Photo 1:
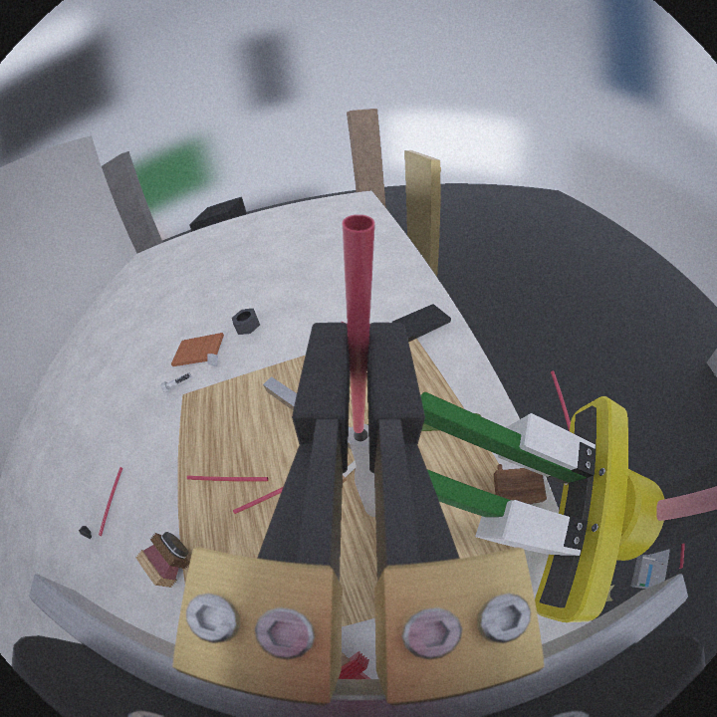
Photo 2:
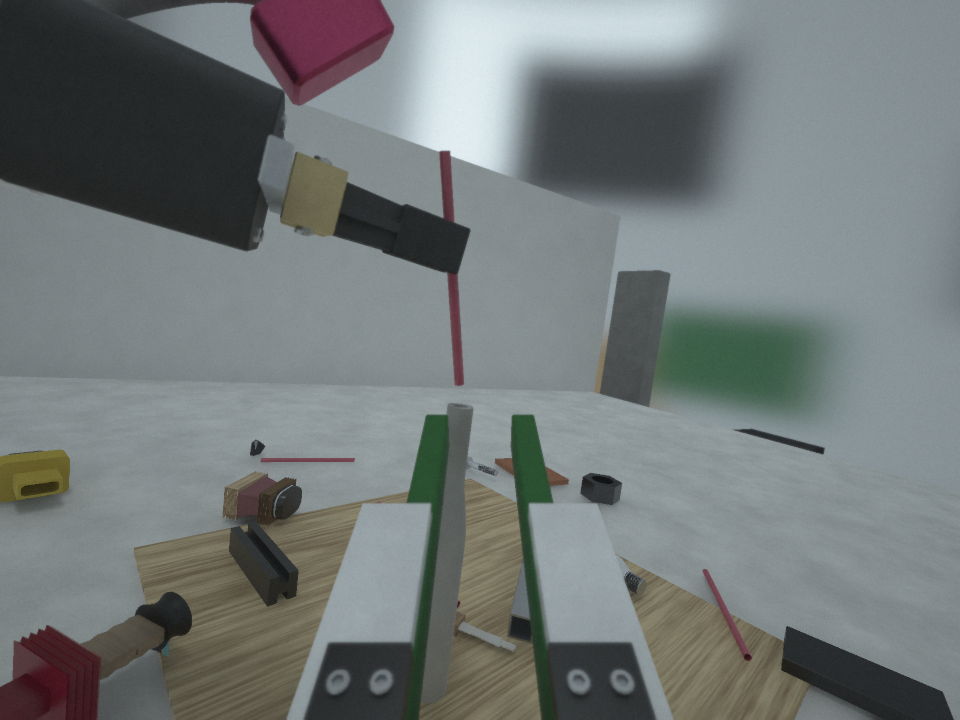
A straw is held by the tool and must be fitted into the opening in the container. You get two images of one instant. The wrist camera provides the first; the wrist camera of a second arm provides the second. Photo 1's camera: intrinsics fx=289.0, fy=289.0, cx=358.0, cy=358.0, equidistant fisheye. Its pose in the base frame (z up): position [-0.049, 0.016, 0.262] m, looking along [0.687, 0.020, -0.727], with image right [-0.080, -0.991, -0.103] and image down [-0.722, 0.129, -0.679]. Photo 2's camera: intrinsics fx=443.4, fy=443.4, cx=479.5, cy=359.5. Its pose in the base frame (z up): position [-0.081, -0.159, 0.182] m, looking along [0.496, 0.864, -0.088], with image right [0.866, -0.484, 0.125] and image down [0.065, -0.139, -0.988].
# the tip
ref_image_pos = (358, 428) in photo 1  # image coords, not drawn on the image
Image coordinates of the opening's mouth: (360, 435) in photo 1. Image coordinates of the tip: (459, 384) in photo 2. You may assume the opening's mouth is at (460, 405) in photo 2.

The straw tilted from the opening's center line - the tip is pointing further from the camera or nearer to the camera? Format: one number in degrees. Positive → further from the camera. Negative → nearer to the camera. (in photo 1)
+14.3
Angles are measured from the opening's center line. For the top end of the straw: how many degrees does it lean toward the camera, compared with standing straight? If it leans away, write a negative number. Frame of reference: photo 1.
+14.3°
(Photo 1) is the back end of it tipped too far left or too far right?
right
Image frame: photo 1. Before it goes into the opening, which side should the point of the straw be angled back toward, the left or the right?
It should be angled back toward the right.
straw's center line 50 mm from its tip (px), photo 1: (358, 378)
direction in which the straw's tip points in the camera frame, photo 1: [0.00, 0.49, 0.87]
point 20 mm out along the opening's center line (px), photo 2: (465, 363)
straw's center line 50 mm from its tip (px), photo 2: (452, 274)
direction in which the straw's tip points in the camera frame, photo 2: [0.05, 0.96, 0.27]
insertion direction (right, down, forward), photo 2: [-0.13, 0.99, 0.09]
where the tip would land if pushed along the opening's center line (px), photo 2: (456, 405)
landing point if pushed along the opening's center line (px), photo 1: (360, 438)
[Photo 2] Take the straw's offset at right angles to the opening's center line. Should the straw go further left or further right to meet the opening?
right
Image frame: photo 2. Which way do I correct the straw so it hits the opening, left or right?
right
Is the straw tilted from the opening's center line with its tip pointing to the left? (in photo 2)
no
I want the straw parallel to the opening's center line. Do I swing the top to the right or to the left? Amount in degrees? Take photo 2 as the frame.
right, 10.0 degrees
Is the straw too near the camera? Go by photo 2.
Yes
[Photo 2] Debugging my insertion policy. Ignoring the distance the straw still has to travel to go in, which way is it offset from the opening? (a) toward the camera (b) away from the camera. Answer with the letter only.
a
